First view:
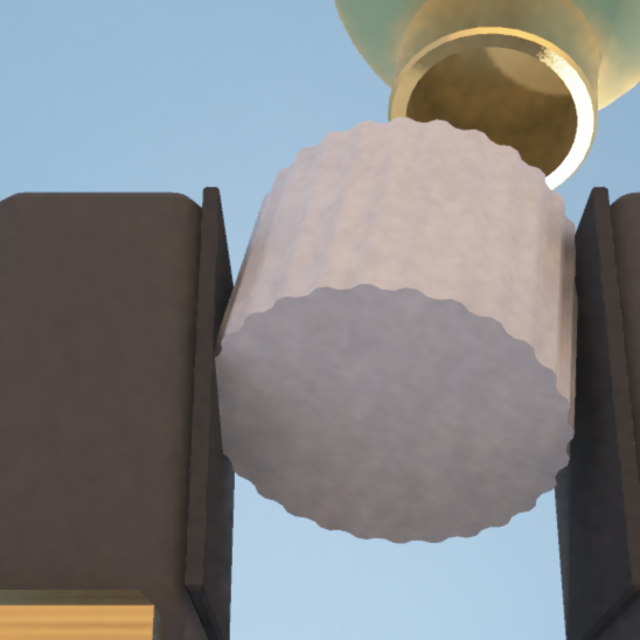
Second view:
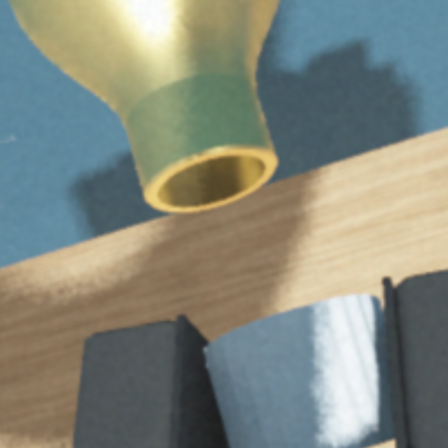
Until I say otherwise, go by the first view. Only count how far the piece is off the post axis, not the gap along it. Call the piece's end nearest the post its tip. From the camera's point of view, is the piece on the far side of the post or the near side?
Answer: The near side
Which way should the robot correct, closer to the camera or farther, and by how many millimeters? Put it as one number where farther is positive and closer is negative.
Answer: +2 mm
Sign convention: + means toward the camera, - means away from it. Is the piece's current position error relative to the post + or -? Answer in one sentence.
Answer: The error is +.
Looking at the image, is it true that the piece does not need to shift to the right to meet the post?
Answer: No
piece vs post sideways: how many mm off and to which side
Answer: 4 mm, left
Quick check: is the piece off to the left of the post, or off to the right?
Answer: It's off to the left.
